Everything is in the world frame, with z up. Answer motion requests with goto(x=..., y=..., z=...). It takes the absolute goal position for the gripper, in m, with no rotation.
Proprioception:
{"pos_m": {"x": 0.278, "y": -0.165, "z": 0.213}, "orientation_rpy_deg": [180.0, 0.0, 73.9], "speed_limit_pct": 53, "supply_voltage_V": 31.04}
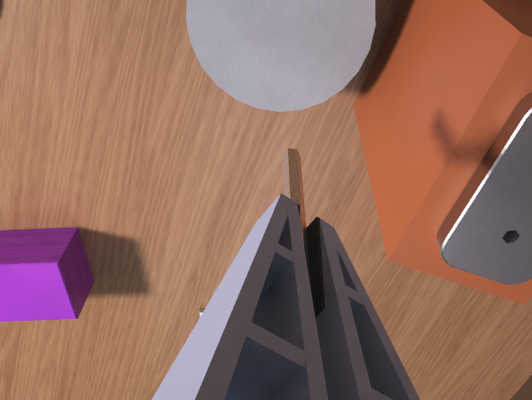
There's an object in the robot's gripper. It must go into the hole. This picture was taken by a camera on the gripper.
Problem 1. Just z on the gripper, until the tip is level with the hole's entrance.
goto(x=0.278, y=-0.165, z=0.210)
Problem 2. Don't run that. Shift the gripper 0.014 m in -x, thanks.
goto(x=0.264, y=-0.165, z=0.213)
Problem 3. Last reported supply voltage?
31.04 V
